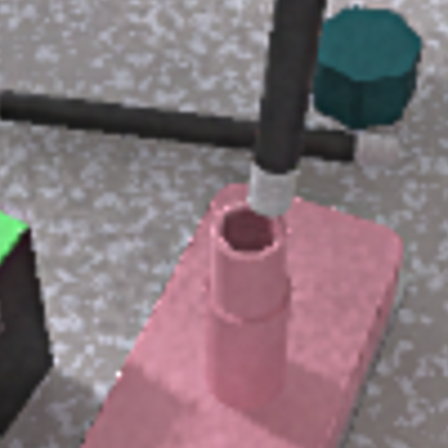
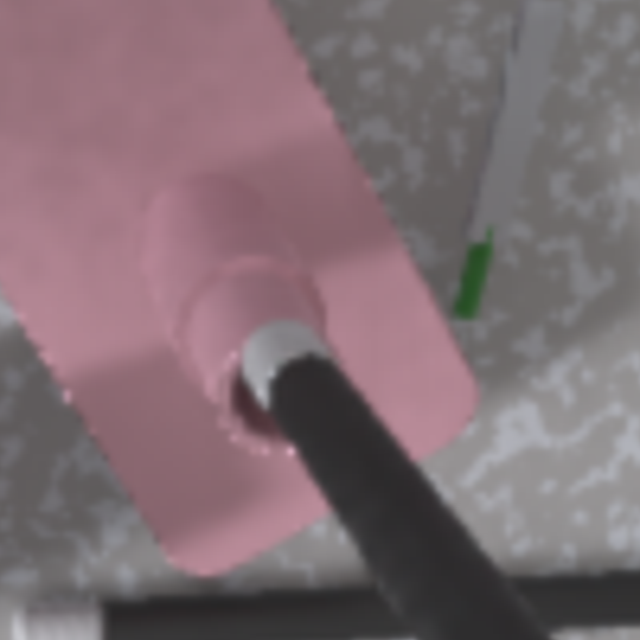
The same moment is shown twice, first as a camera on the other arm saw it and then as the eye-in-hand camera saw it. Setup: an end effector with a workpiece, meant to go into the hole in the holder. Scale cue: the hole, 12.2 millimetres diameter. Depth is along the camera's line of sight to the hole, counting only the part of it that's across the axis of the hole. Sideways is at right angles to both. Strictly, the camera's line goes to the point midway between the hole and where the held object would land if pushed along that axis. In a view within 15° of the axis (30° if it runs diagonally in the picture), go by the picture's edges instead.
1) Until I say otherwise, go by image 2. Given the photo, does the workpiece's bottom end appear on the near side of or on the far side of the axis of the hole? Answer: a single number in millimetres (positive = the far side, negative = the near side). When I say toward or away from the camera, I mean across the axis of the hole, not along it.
-6.2

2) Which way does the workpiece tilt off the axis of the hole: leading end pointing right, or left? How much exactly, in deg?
3° left

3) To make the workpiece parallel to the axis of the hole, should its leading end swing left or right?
right

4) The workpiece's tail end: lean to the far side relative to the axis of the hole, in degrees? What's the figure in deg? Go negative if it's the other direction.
-3
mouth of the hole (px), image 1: [249, 229]
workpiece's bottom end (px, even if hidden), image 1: [269, 202]
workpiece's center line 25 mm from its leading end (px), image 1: [281, 121]
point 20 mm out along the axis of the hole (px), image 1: [251, 168]
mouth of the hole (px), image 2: [282, 393]
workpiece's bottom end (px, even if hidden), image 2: [280, 356]
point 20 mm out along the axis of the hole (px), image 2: [316, 461]
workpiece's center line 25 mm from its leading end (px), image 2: [330, 425]
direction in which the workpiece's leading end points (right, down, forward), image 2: [-0.23, -0.18, 0.96]
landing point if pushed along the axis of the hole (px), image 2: [275, 345]
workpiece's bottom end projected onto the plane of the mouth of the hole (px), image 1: [268, 212]

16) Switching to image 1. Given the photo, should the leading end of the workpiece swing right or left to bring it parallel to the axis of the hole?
right
